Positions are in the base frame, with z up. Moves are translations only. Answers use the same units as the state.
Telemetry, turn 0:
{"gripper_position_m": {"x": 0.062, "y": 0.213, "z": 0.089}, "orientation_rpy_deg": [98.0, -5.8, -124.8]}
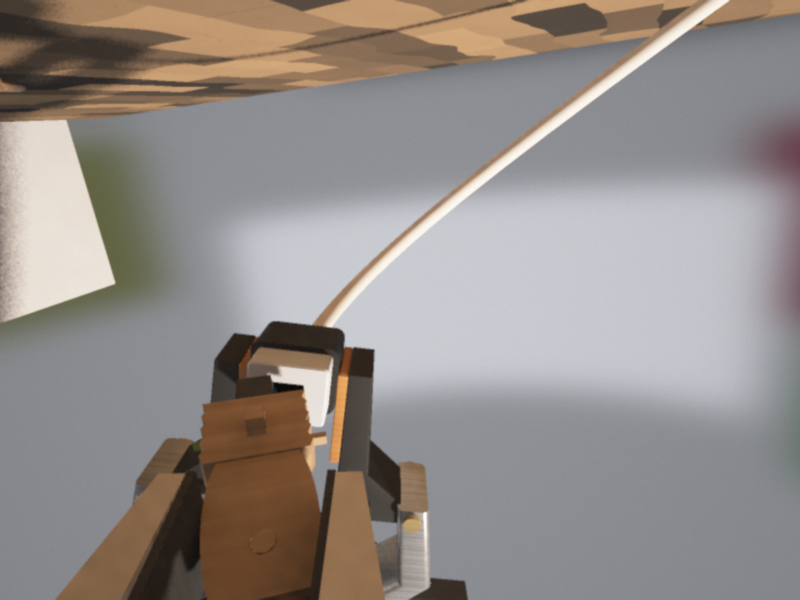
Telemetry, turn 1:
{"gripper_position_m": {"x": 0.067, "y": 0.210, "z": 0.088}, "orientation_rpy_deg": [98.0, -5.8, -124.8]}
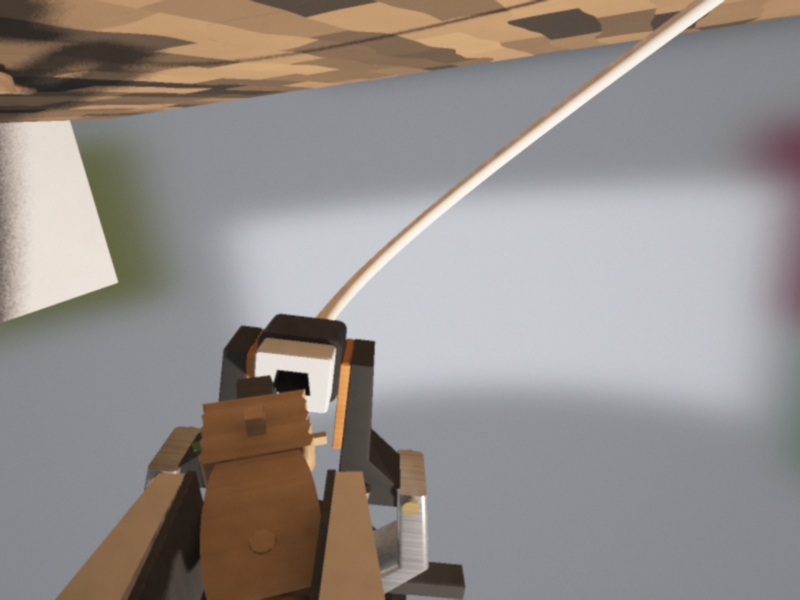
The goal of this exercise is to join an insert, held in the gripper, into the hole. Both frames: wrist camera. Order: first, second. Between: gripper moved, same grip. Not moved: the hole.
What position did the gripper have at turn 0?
{"x": 0.062, "y": 0.213, "z": 0.089}
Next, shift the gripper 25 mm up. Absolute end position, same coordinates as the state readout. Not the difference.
{"x": 0.067, "y": 0.210, "z": 0.113}
